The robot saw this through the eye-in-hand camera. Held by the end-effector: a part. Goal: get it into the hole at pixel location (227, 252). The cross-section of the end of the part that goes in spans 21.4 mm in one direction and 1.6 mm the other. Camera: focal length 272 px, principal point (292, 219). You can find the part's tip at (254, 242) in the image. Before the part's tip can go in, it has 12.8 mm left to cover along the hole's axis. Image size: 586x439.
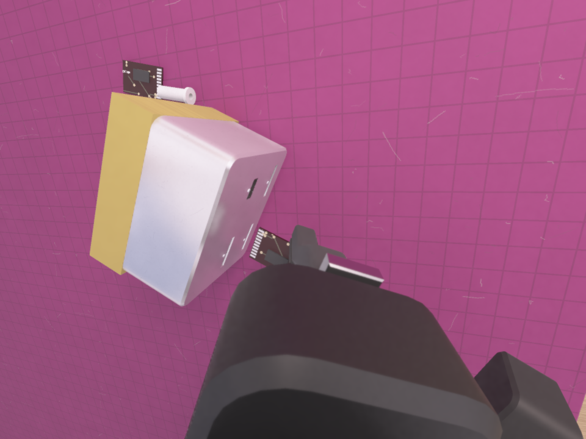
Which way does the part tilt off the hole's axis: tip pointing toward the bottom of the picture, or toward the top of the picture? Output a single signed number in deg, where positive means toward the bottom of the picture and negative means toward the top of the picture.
2
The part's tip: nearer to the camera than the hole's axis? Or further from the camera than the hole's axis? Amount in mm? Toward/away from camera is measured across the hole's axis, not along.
Unclear from this view: probably between 14.0 mm nearer and 4.0 mm nearer. A closer look or another angle would help.
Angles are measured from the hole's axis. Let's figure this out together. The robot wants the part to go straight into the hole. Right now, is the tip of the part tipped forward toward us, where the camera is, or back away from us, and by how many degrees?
Back away from us, 4 degrees.
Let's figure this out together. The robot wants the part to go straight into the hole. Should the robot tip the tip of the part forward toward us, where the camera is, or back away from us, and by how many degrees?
Forward toward us, 4 degrees.
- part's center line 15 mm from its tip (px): (275, 253)
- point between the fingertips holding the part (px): (292, 258)
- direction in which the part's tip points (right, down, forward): [-0.88, -0.43, 0.20]
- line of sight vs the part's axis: 74°
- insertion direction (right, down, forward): [-0.87, -0.48, 0.13]
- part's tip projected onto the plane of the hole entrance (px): (236, 231)
